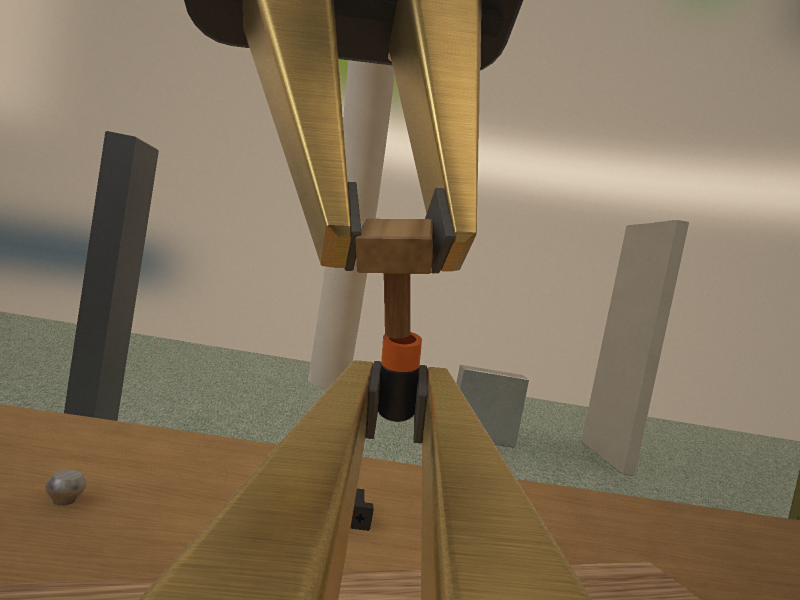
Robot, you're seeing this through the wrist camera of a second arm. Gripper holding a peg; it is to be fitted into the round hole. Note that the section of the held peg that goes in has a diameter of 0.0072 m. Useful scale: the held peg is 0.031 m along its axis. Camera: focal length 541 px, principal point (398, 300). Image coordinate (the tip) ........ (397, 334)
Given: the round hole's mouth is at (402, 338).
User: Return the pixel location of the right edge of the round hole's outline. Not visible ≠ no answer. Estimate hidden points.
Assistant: (416, 339)
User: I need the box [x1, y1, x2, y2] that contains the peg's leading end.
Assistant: [387, 330, 408, 339]
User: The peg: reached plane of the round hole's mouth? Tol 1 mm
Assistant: yes
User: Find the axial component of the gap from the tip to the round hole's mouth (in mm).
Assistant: 0.9 mm
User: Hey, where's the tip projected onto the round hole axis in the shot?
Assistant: (402, 335)
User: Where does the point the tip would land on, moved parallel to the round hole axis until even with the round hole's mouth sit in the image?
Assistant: (397, 337)
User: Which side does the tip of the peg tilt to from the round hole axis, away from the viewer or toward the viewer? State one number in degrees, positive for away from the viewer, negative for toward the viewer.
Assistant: 2.0
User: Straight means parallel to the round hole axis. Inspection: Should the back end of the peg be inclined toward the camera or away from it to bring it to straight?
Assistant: The back end should be inclined 2.0° away from the camera.
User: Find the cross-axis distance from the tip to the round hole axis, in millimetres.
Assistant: 1.4 mm
